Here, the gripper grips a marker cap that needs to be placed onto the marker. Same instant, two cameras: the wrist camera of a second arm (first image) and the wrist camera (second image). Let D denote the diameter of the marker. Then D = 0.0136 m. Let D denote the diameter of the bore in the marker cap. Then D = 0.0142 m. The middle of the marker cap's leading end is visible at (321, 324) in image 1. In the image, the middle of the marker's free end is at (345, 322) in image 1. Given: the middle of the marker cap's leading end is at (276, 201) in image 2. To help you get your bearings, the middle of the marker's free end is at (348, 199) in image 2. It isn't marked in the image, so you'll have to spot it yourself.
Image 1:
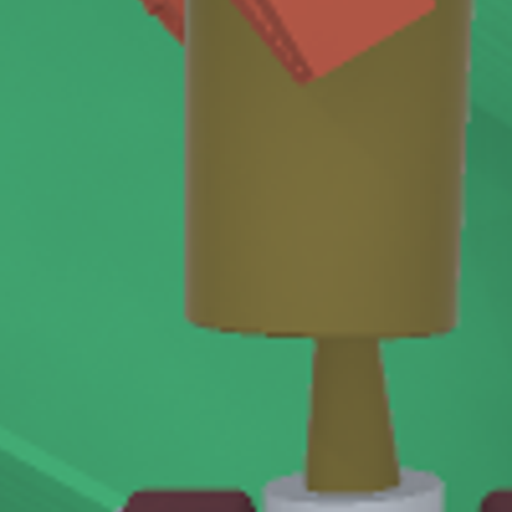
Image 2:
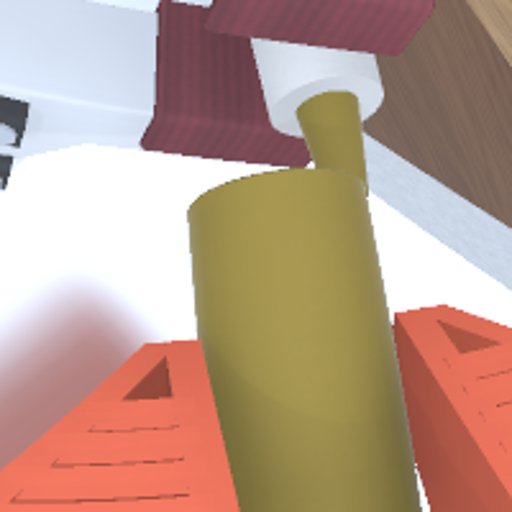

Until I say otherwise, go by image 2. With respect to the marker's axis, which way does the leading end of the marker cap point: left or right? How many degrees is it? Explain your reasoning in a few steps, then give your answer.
Leading end at (276, 201)
20 mm back along its center line: (303, 406)
If it were straight, that would be at (311, 403)
The difference has a component of 8.9 px left
At about 12.17 px/mm, that's 8.9 / 12.17 = 0.7 mm
Its rear end leans asin(0.7 / 20) = 2° that way, so its leading end points right
So: right, 2°
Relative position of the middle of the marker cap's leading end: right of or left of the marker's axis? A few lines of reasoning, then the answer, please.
Leading end at (276, 201), marker at (348, 199)
Gap along the axis ≈ 0.7 mm
Pushed straight on, it lands at (275, 194)
Its miss has a component of 71.4 px left
Scale that way ≈ 10.53 px/mm
Offset = 71.4 / 10.53 = 6.8 mm
So: left
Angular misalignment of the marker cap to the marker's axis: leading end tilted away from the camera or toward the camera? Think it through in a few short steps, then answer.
Leading end at (276, 201)
20 mm back along its center line: (303, 406)
If it were straight, that would be at (311, 403)
The difference has a component of 2.7 px away from the camera
At about 2.13 px/mm, that's 2.7 / 2.13 = 1.3 mm
Its rear end leans asin(1.3 / 20) = 4° that way, so its leading end points toward the camera
So: toward
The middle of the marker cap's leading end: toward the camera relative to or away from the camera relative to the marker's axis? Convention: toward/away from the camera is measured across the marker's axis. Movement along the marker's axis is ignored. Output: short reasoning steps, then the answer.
Image 2: leading end at (276, 201), marker at (348, 199)
Image 1: leading end at (321, 324), marker at (345, 322)
Let g be the gap along the axis, d the offset away from image 2's camera, and s the offset to the right in image 2
s ≈ -6.8 mm
In image 2 it looks -1.4 mm out along the axis: 0.92 g + 0.39 d + 0.02 s = -1.4
In image 1 it looks -1.5 mm across the axis (right is positive): 0.9 d - 0.44 s = -1.5
Solving: g = 0.7 mm, d = -5.0 mm
So: toward
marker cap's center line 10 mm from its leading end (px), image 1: (325, 155)
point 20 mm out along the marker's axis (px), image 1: (332, 4)
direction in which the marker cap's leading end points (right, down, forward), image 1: [-0.03, 0.97, 0.26]
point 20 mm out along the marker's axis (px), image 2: (390, 388)
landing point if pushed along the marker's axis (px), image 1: (321, 336)
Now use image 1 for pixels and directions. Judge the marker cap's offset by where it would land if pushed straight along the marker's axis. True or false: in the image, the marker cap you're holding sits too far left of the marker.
True
